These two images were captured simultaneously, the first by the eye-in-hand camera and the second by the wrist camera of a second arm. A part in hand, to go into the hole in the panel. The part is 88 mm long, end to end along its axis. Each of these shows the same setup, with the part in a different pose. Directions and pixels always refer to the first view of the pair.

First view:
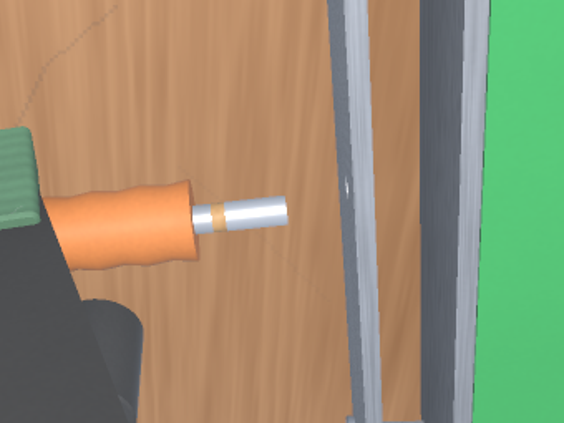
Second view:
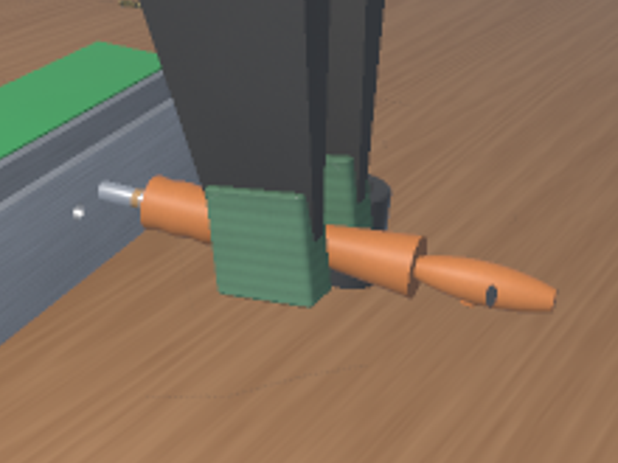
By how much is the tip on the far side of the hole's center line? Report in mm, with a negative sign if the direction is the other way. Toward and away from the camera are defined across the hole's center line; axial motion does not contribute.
-9.2
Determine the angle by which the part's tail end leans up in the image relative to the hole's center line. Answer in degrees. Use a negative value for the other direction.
-1

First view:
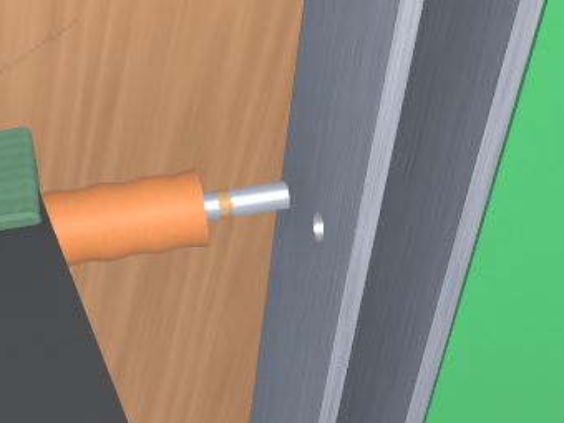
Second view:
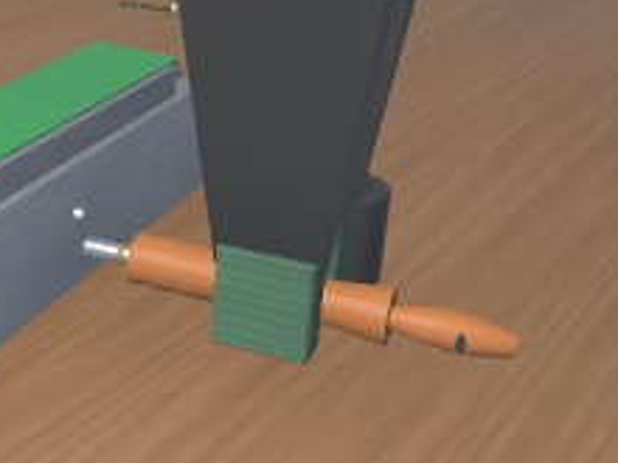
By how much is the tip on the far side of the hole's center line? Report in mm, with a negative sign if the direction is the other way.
5.6
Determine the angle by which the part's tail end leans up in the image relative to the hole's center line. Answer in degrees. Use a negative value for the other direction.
-5

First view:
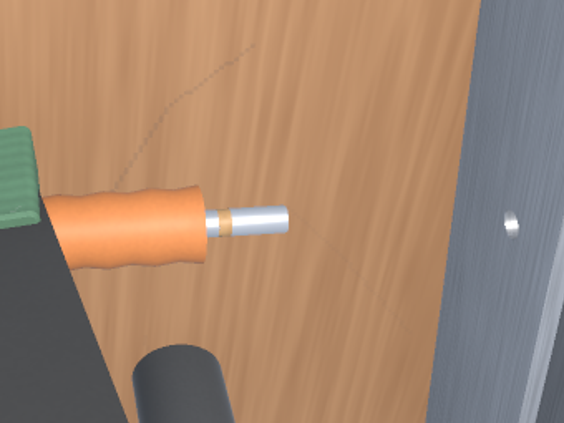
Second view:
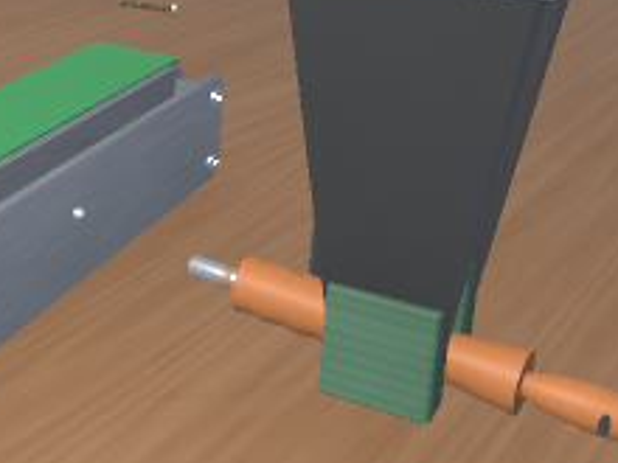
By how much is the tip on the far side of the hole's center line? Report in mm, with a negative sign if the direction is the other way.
-2.7
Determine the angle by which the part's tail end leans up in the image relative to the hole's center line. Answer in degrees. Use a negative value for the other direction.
4

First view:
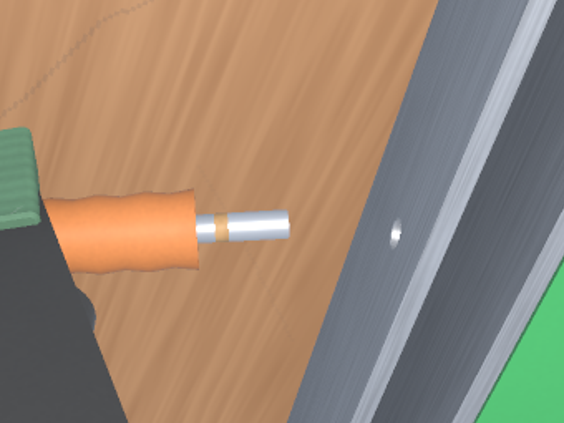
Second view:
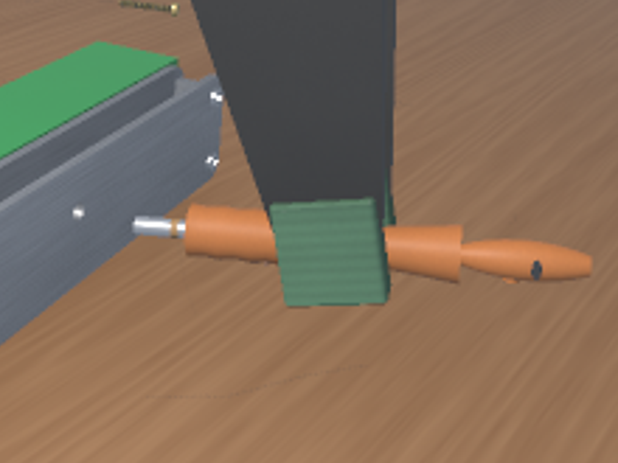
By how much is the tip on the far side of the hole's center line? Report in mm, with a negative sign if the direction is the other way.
0.8
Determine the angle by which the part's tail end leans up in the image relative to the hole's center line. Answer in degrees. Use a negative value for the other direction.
-13

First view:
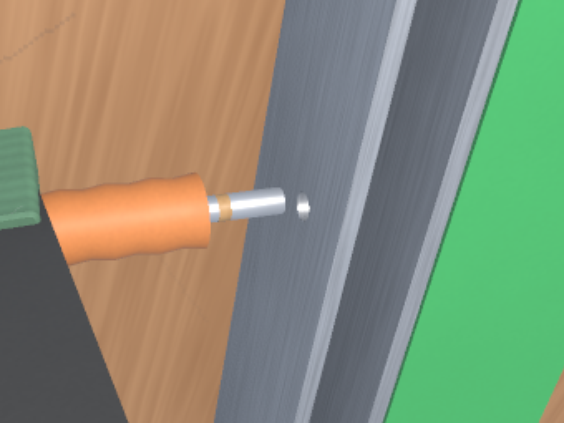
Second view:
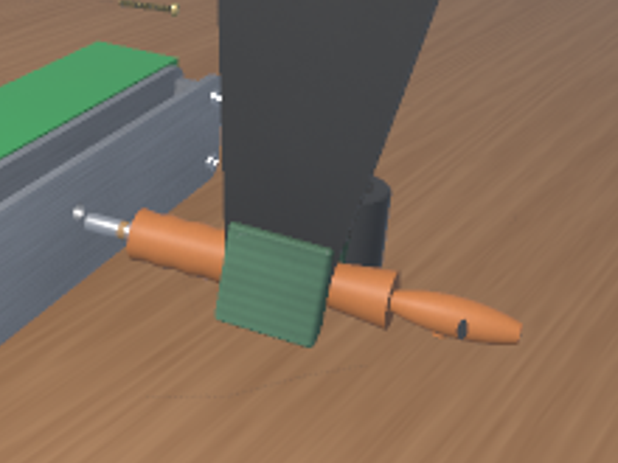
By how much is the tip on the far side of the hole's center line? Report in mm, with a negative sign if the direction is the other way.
0.9
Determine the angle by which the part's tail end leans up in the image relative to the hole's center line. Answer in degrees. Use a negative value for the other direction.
-3
